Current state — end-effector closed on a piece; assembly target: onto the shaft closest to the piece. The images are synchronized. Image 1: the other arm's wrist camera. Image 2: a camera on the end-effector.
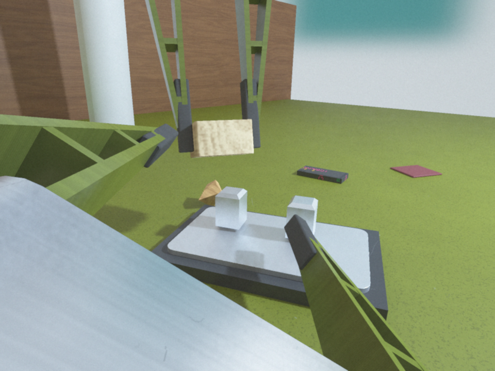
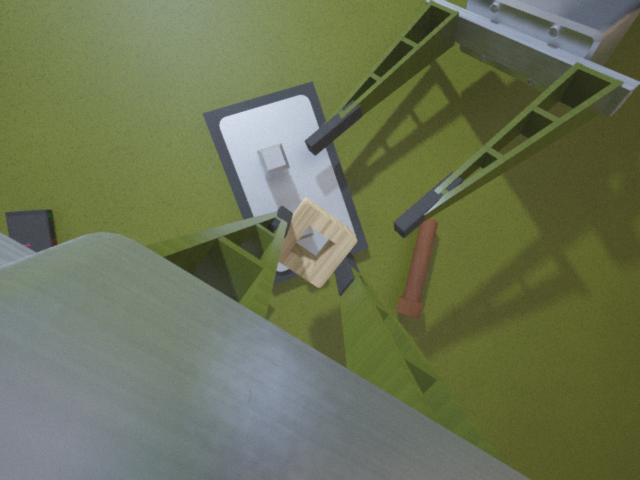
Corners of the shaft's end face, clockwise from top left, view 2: (287, 222), (304, 216), (310, 233), (293, 239)
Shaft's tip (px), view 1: (231, 190)
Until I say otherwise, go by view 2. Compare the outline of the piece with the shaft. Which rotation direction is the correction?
Clockwise
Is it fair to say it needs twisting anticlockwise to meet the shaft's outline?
No
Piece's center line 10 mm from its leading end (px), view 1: (219, 138)
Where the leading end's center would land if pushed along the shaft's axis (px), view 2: (306, 234)
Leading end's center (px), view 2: (312, 236)
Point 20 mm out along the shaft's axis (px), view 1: (231, 157)
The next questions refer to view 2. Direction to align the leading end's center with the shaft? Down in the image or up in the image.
Up
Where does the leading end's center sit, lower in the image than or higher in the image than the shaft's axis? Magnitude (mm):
Lower, 4.3 mm
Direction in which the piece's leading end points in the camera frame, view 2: [-0.03, -0.28, 0.96]
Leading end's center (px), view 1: (220, 155)
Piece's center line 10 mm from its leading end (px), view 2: (312, 242)
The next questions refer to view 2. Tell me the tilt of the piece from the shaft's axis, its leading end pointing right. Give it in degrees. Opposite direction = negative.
9
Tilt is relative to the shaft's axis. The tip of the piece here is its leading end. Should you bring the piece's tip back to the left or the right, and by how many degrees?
The left, 9°
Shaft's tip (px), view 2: (299, 227)
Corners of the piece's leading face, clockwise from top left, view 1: (190, 158), (197, 157), (254, 153), (239, 154)
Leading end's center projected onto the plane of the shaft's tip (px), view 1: (220, 190)
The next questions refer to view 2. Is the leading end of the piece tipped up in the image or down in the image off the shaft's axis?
Up
